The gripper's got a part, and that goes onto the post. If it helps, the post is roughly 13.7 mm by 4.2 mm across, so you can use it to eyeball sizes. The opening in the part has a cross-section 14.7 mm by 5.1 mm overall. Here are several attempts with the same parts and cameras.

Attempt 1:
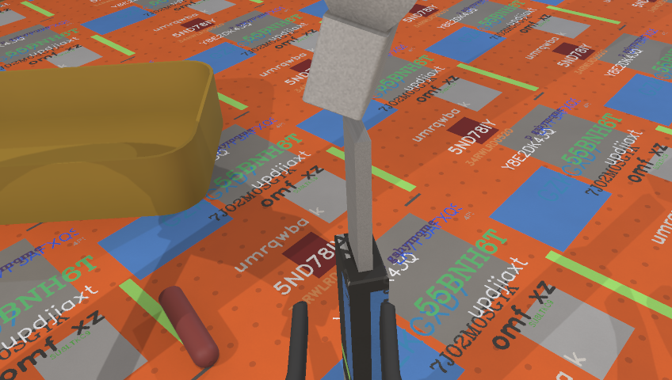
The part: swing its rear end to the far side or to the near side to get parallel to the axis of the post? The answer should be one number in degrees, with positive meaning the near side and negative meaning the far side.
3
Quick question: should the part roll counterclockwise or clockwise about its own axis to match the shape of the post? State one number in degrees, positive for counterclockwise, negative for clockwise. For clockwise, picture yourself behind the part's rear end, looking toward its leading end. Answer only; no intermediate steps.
26
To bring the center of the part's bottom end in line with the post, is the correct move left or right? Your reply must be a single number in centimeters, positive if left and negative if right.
-0.3
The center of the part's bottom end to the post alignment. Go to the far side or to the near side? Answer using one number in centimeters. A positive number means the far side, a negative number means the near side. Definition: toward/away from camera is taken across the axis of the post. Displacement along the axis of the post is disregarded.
0.0
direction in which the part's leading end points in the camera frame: [-0.25, 0.79, 0.56]
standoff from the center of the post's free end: 1.0 cm

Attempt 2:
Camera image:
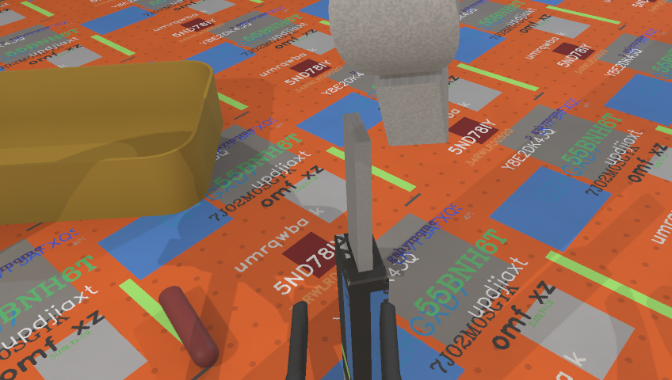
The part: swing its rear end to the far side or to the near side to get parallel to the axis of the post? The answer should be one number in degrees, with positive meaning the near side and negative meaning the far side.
-17
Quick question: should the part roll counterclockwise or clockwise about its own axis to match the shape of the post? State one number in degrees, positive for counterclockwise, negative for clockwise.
20
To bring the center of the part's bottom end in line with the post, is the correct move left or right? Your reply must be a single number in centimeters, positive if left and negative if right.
1.5
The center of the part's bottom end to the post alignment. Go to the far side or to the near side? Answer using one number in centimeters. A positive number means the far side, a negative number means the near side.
-0.2
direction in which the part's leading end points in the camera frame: [0.22, 0.57, 0.79]
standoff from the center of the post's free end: 0.4 cm

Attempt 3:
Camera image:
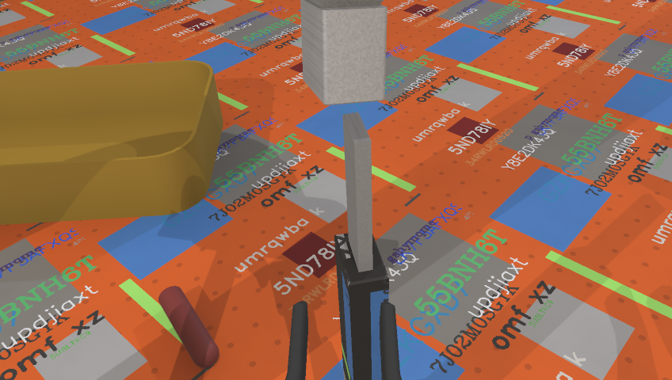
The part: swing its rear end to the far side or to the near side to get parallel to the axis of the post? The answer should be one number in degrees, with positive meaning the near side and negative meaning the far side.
14
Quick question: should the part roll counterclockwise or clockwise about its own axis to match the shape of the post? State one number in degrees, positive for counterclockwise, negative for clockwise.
-4
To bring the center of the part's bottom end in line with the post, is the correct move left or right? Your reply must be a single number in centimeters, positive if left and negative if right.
-0.3
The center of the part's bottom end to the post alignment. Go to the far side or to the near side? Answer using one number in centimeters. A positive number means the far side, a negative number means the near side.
0.1
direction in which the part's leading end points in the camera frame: [0.01, 0.91, 0.42]
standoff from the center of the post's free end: 1.1 cm

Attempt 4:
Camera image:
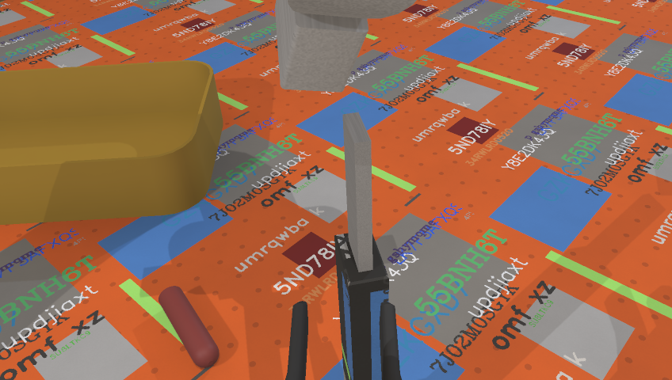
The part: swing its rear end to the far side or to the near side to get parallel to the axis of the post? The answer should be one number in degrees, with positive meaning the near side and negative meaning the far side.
-26
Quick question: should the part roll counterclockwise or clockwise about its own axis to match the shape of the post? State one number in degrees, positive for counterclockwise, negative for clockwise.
3
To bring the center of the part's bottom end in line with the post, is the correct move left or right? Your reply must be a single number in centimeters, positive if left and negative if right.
-1.0
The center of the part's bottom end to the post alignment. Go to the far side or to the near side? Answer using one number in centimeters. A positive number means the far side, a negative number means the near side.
0.1
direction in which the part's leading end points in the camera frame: [-0.23, 0.43, 0.87]
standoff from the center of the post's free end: 2.2 cm

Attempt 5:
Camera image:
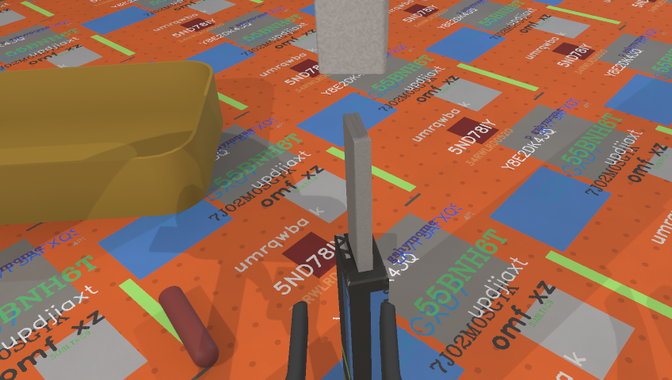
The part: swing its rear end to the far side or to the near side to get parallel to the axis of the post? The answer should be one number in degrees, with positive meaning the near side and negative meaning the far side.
-1
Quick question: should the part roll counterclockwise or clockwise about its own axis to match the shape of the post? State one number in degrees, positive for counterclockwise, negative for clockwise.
17
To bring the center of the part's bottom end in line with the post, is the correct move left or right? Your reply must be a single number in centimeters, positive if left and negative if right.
0.0
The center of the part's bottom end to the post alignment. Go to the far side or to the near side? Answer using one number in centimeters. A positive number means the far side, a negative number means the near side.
0.2
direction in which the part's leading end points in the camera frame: [0.04, 0.77, 0.64]
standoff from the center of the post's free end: 2.2 cm

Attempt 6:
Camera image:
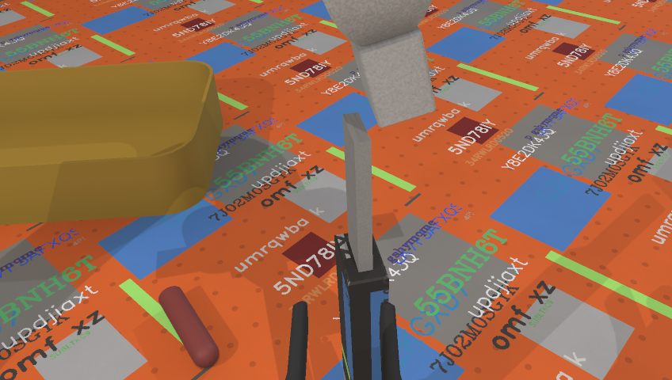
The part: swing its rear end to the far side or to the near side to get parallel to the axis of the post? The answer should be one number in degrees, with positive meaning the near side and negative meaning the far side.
-3
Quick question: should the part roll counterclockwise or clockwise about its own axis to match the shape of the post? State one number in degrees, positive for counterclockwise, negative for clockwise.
3
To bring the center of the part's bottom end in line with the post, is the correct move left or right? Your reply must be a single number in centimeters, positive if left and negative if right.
1.0
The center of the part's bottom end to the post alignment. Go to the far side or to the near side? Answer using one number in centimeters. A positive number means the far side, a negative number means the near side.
-0.6
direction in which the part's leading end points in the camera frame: [0.26, 0.73, 0.63]
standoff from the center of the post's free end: 0.5 cm

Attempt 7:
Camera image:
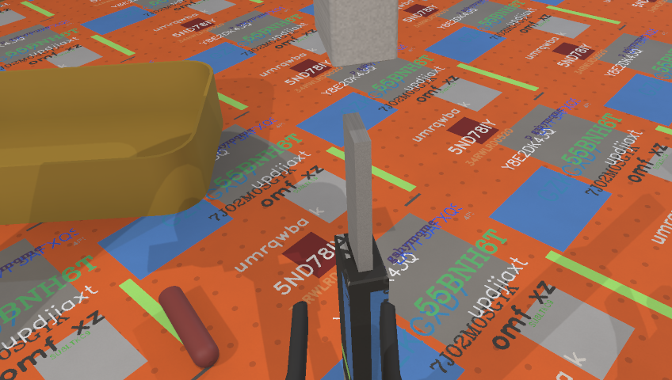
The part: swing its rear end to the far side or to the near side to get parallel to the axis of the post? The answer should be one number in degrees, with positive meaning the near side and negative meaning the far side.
0
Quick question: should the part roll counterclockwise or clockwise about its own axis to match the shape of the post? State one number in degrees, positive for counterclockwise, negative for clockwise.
0
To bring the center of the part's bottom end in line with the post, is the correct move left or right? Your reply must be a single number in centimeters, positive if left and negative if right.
0.0
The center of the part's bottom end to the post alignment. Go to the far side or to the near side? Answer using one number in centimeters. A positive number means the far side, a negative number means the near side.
0.0
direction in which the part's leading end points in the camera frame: [0.05, 0.78, 0.62]
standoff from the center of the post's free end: 2.2 cm

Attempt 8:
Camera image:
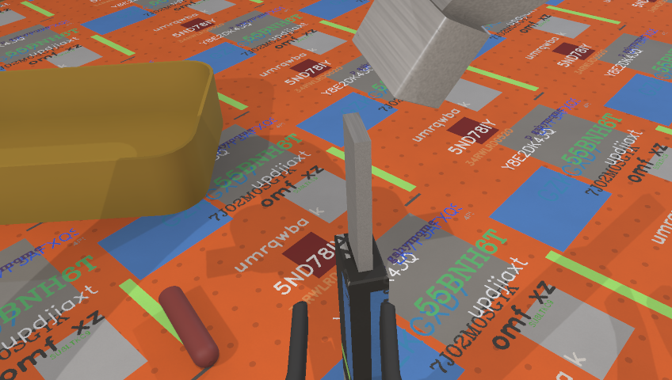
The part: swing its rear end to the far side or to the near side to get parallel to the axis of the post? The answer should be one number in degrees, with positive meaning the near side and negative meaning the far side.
4
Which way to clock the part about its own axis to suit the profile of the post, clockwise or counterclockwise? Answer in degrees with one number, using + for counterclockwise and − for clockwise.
-14
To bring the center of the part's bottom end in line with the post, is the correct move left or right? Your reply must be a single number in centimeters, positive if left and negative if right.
0.9
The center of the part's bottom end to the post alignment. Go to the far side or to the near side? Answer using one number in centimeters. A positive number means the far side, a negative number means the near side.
0.0
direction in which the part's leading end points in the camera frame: [-0.47, 0.71, 0.52]
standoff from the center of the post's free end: 1.4 cm
